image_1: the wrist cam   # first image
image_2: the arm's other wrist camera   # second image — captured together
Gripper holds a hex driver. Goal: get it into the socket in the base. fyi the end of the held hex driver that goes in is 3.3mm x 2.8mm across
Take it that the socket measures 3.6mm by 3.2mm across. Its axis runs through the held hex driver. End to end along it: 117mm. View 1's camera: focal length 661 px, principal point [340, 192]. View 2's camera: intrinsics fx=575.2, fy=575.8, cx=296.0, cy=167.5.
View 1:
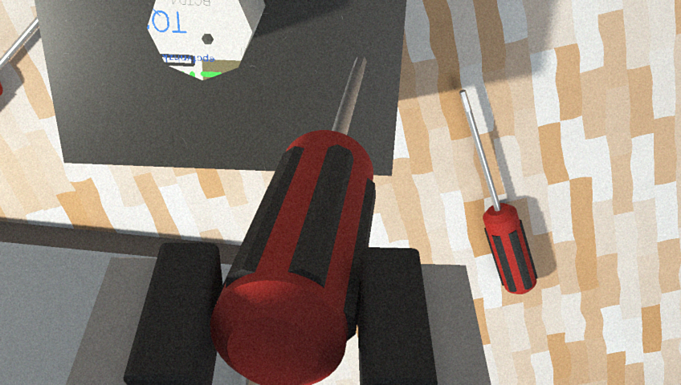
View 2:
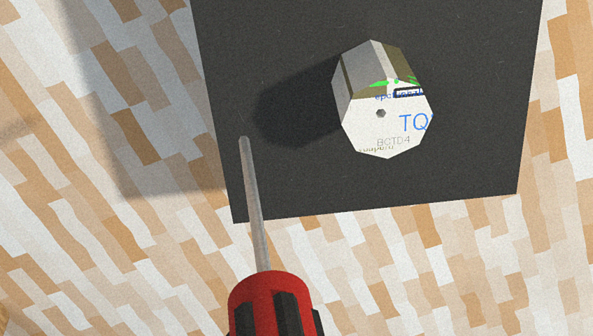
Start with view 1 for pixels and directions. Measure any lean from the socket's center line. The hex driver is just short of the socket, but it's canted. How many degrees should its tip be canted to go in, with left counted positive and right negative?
+6°
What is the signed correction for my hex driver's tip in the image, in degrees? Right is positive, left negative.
-6°
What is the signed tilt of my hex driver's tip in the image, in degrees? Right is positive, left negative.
6°
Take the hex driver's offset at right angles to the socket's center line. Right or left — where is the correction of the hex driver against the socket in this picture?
Left
